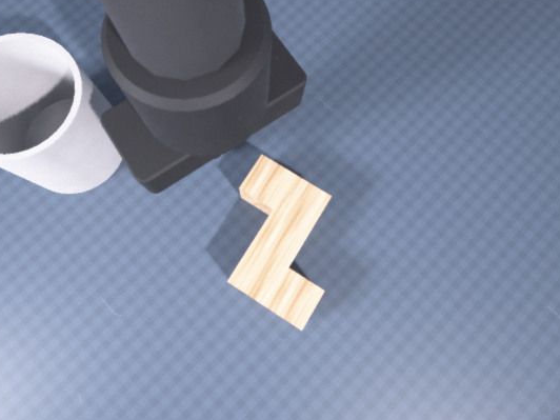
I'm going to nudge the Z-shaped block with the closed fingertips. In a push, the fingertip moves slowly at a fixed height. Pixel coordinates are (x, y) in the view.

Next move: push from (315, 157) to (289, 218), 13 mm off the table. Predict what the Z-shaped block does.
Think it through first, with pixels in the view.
In the view, it goes mostly down.
The center of mass is at (279, 240).
The push's line passes through the center of mass.
Pushing down, through the center of mass, slides it with almost no turn.
Answer: It slides along with almost no turn.
